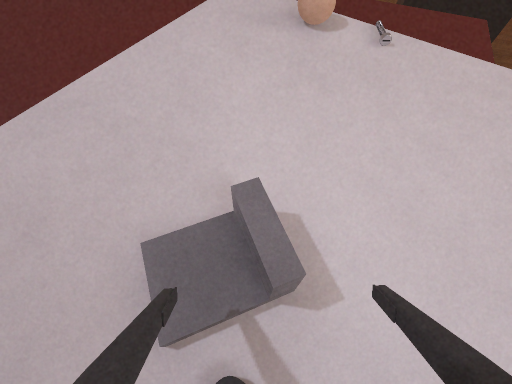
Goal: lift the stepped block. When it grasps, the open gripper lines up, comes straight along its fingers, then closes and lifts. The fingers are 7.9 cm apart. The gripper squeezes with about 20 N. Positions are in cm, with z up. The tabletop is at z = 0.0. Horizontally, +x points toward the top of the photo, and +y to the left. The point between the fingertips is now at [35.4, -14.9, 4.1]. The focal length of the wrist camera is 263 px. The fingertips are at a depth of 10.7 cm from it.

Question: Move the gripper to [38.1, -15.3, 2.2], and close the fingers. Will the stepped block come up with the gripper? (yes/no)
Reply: yes

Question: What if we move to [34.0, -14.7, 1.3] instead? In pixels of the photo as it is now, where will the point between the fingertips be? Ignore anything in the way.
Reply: [268, 335]

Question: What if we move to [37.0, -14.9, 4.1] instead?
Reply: [274, 254]

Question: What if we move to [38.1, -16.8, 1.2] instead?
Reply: [304, 250]

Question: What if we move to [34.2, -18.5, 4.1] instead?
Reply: [370, 324]

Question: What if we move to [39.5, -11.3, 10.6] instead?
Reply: [156, 89]

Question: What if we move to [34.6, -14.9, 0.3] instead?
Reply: [270, 322]
